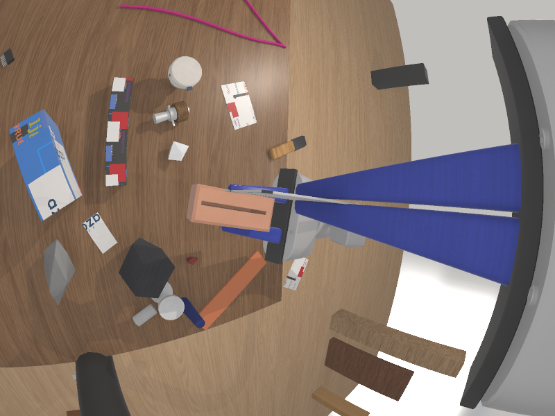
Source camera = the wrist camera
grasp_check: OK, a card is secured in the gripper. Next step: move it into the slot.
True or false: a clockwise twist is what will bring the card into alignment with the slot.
True
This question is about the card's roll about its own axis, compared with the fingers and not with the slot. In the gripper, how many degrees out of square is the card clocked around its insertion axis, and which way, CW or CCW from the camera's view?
4° CW
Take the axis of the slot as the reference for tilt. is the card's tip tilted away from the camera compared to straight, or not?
yes
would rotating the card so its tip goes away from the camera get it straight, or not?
no
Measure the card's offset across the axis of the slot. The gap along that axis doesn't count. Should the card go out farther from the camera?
No
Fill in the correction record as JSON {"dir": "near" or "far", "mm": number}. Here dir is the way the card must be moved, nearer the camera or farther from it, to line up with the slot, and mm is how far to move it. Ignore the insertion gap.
{"dir": "near", "mm": 8.8}
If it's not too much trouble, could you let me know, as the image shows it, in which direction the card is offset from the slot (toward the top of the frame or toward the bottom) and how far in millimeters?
Toward the top of the frame, 12.1 mm
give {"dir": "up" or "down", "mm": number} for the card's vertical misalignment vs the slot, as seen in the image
{"dir": "up", "mm": 12.1}
